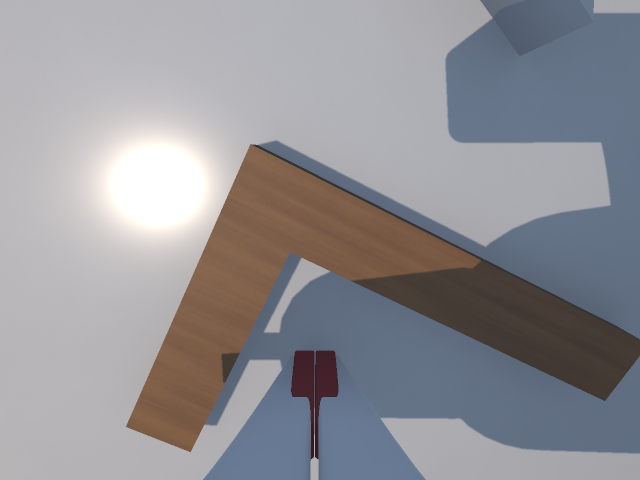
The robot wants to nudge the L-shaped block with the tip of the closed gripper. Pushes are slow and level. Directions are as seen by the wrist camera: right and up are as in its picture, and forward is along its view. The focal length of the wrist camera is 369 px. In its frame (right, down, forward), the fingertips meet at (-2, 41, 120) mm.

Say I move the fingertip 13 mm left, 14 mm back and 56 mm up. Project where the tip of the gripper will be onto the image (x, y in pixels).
(269, 186)

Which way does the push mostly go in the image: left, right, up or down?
up

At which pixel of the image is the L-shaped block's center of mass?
(352, 298)

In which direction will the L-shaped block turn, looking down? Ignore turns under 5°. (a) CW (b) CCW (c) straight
a
